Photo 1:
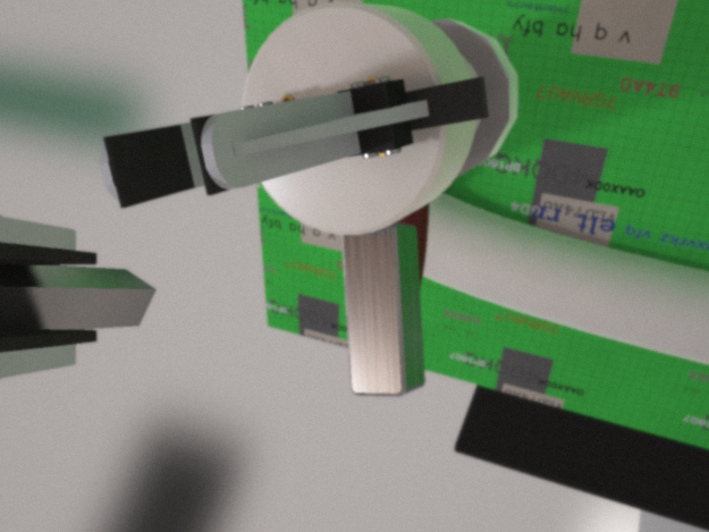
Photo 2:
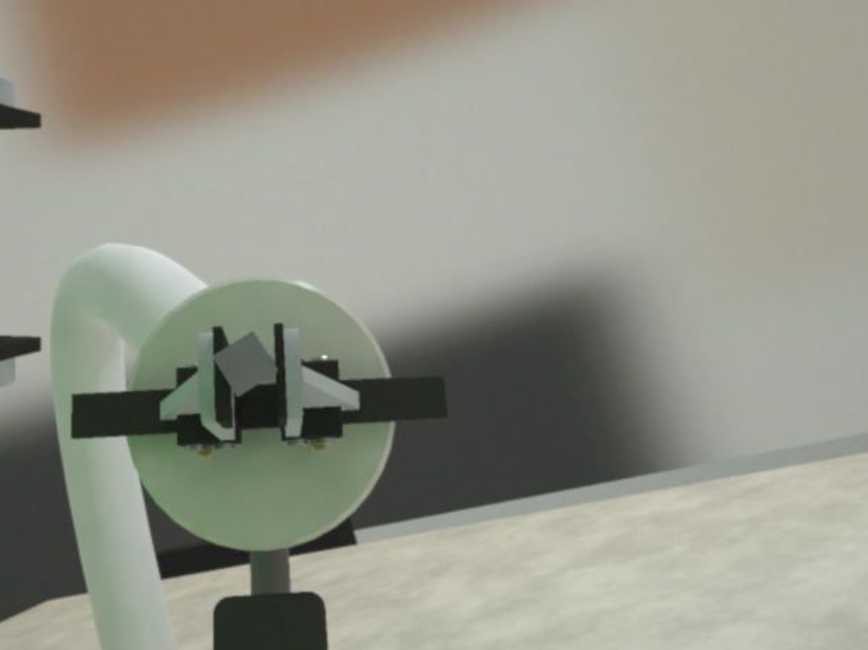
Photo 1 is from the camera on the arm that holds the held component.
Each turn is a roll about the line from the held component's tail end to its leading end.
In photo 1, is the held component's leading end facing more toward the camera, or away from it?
away
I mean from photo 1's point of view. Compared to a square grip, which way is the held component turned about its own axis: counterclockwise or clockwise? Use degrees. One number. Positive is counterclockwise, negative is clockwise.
-29
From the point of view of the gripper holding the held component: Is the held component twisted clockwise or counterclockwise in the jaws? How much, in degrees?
clockwise, 29°
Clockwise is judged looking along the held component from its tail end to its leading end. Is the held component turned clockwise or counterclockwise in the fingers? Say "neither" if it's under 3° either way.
clockwise
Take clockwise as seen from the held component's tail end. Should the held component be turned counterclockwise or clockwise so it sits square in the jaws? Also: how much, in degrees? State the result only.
counterclockwise, 29°
